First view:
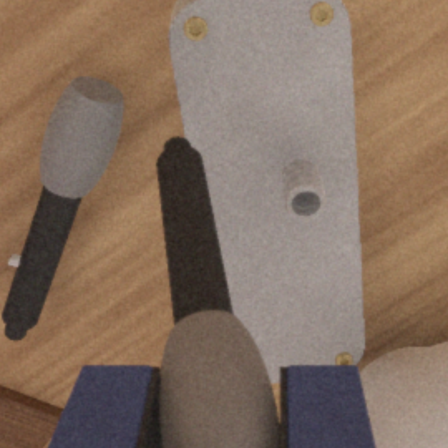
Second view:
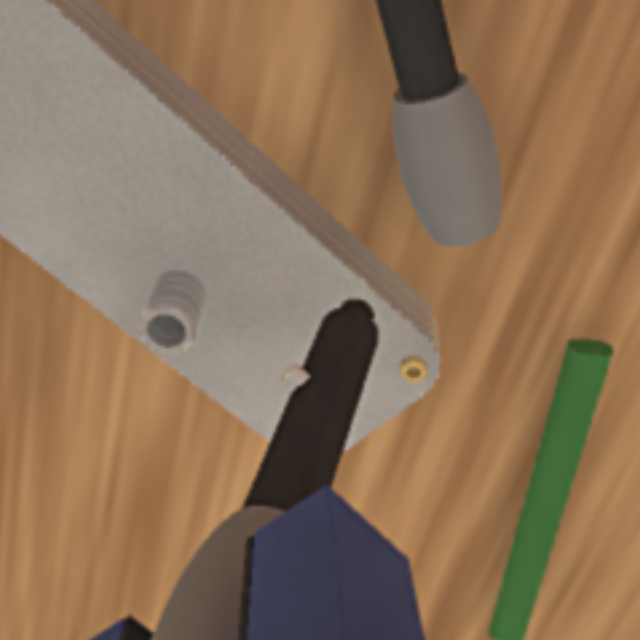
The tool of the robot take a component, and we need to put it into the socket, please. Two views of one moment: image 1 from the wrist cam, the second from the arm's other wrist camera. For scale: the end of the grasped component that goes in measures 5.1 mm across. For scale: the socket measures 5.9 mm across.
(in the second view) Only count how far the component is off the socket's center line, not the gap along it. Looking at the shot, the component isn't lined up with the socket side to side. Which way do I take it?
Left
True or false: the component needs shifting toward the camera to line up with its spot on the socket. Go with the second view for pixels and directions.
False
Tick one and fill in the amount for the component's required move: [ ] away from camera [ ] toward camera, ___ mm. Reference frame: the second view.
Away from camera, 10.1 mm
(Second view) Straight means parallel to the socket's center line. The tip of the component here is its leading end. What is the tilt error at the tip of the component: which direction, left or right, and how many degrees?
Right, 10°
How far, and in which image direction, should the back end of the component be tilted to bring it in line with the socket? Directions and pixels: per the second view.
10° to the right
